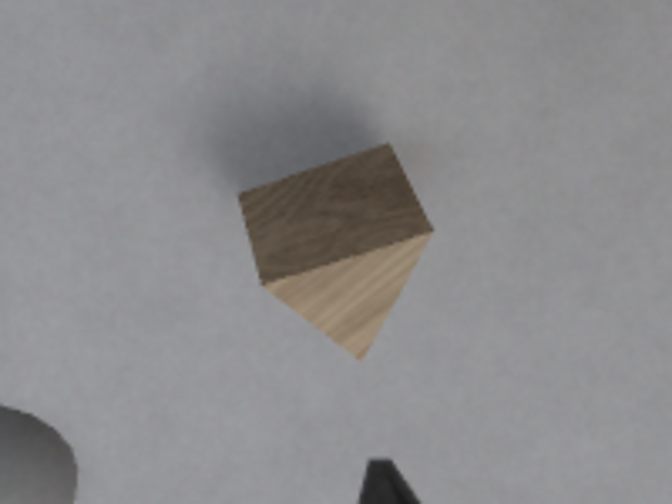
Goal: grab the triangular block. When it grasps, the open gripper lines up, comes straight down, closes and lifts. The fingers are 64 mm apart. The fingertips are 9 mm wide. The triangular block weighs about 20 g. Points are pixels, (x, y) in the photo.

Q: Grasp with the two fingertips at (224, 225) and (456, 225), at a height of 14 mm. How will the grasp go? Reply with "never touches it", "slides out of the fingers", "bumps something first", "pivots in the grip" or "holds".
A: holds
